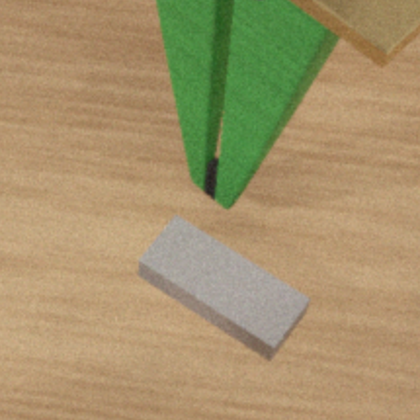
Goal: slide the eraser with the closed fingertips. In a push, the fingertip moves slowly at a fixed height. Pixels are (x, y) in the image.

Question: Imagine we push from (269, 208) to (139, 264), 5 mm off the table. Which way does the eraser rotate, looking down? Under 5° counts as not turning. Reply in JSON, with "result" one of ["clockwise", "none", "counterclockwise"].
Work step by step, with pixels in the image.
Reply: In the image, it goes mostly left.
The center of mass is at (222, 287).
The push's line passes above the center of mass.
Pushing left, above the center of mass, turns it counterclockwise.
Answer: {"result": "counterclockwise"}
